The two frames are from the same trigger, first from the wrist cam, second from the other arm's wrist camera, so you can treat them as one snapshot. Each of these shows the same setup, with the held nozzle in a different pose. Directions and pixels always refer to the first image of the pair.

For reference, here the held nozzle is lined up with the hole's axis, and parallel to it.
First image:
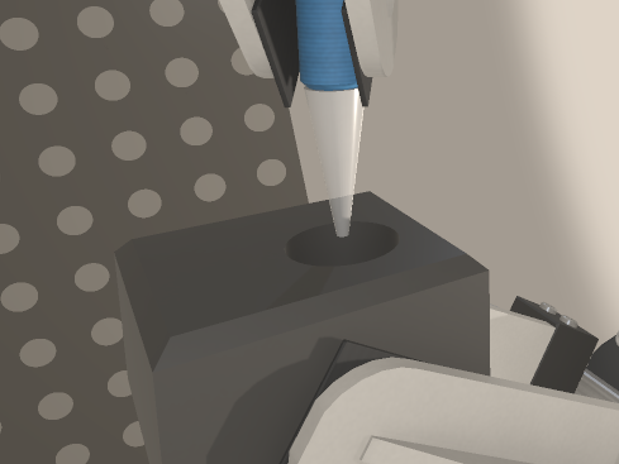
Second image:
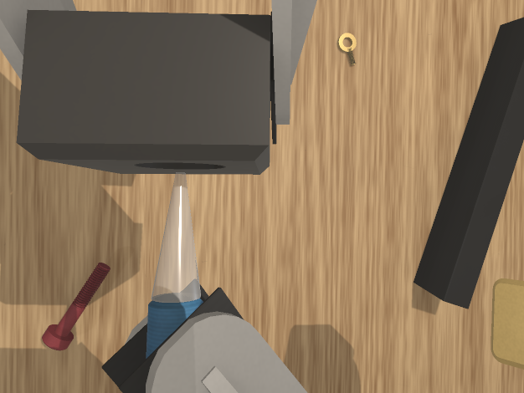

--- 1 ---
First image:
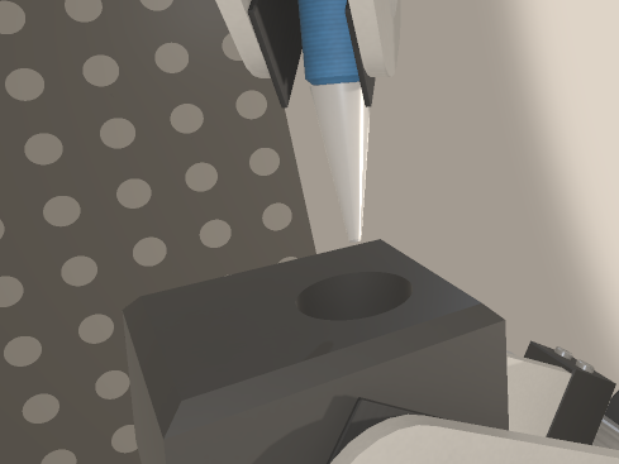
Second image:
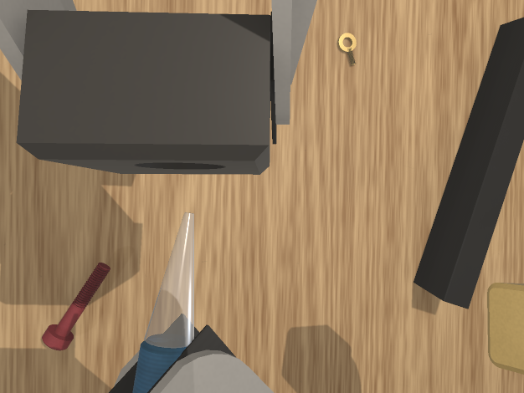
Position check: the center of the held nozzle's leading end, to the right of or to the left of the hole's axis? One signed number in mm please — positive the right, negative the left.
0.4
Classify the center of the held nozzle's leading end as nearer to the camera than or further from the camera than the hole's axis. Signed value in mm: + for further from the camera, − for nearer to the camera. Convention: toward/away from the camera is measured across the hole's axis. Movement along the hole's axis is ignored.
-1.7
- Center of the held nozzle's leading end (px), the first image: [355, 240]

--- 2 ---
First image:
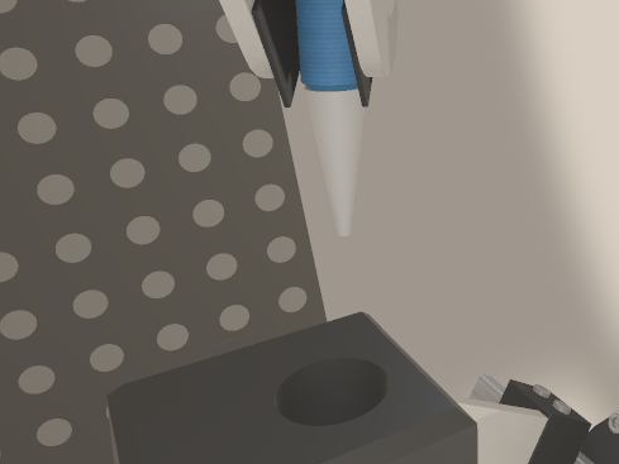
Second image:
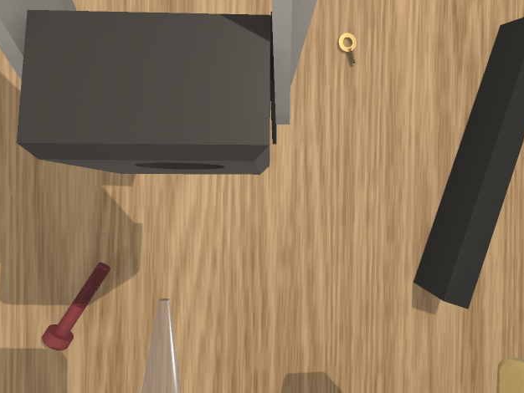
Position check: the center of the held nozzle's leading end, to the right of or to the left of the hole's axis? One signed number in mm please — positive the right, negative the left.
2.7
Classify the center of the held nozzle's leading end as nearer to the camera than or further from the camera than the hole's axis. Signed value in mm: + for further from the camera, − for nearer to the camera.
2.4
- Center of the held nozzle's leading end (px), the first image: [344, 234]

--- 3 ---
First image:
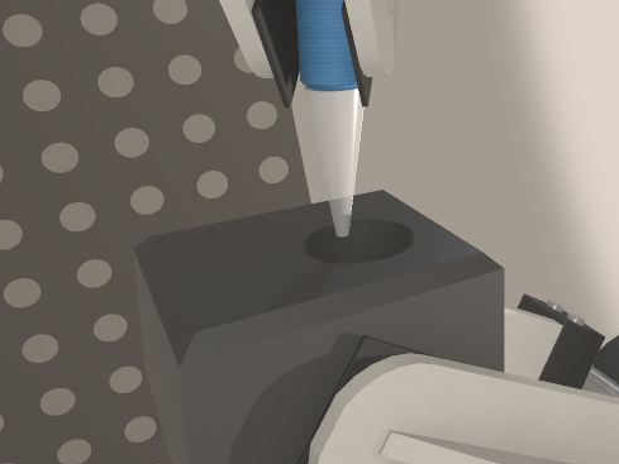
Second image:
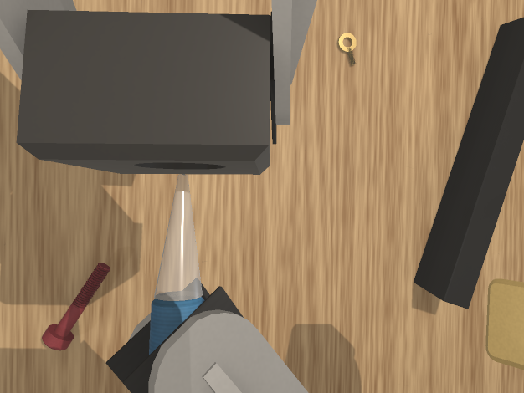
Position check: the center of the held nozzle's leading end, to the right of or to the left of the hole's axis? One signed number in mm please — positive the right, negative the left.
-2.4
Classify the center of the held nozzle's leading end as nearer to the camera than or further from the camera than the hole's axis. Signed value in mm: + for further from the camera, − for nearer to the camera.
-0.9
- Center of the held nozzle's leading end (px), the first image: [342, 234]

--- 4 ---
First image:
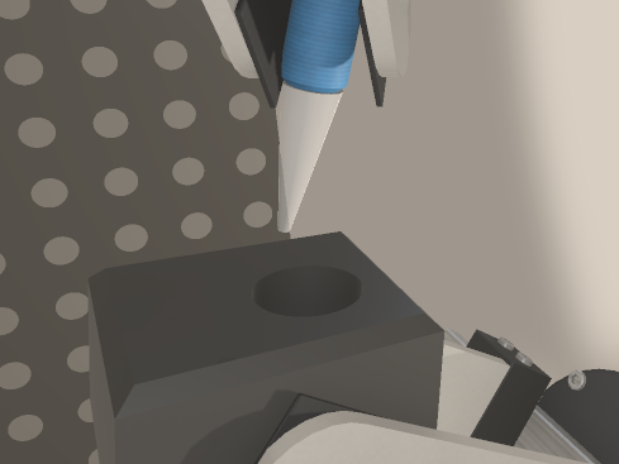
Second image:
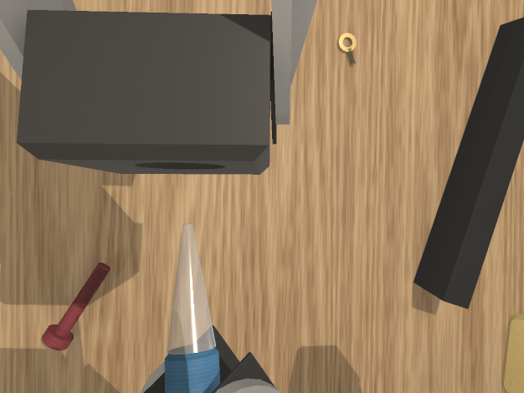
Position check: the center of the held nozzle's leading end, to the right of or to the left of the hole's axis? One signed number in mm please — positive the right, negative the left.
-3.9
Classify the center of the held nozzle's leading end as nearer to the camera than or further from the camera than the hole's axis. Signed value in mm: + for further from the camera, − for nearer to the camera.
-2.2
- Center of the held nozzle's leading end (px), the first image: [283, 230]

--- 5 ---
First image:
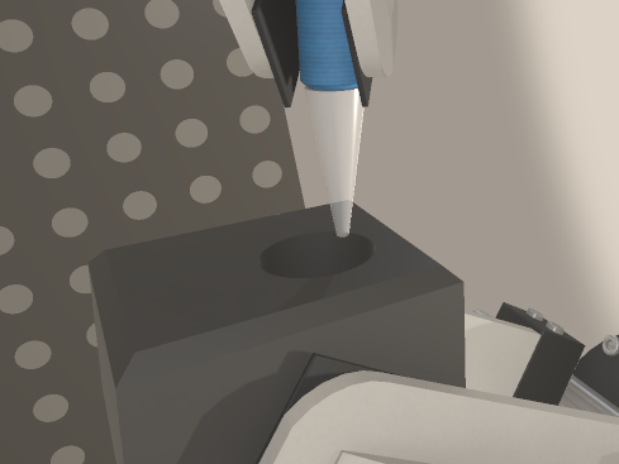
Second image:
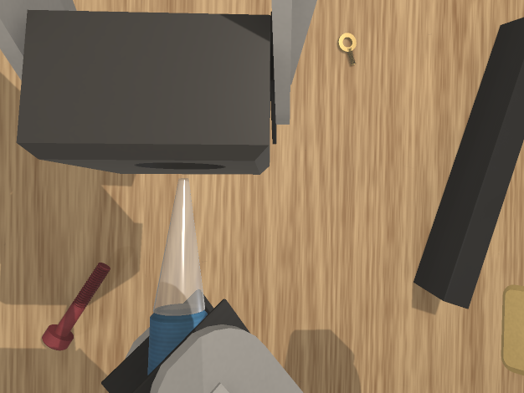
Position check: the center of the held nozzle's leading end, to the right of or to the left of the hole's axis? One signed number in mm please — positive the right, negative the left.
3.7
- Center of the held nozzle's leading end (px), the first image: [342, 234]
